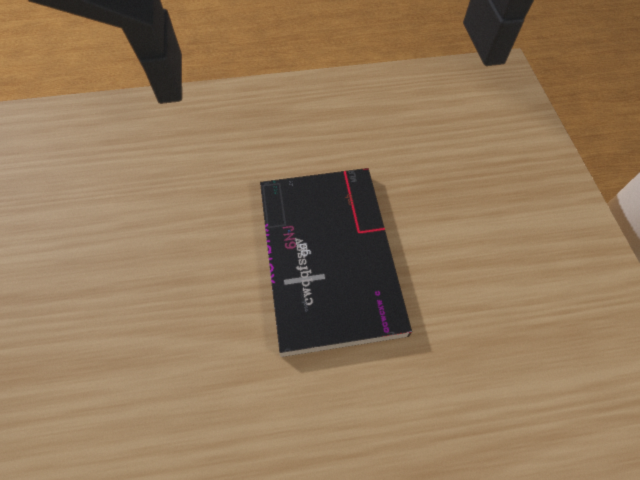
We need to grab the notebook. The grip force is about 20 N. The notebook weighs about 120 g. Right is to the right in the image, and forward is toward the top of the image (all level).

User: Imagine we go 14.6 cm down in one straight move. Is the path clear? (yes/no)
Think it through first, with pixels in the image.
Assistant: Path of the gripper's tip: (331, 59) to (325, 259)
Height above the table: 19.8 cm to 5.1 cm
Nothing is in the way.
Answer: yes
